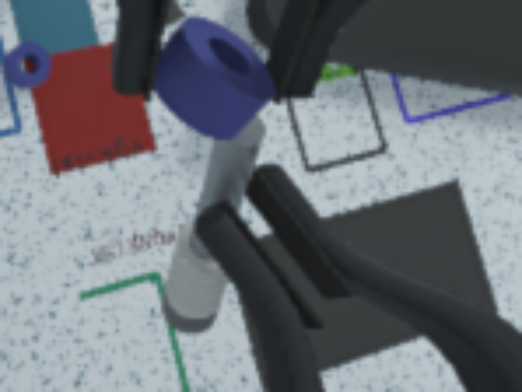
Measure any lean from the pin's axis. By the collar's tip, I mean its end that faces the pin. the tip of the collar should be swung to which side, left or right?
right

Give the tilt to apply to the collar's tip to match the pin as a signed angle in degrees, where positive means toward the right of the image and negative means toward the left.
+25°

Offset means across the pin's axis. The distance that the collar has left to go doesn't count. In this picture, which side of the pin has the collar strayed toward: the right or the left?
It has strayed toward the left.

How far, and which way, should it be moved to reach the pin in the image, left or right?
10.2 mm right

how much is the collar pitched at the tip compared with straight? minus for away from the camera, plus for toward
+25°

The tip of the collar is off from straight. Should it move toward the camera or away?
away
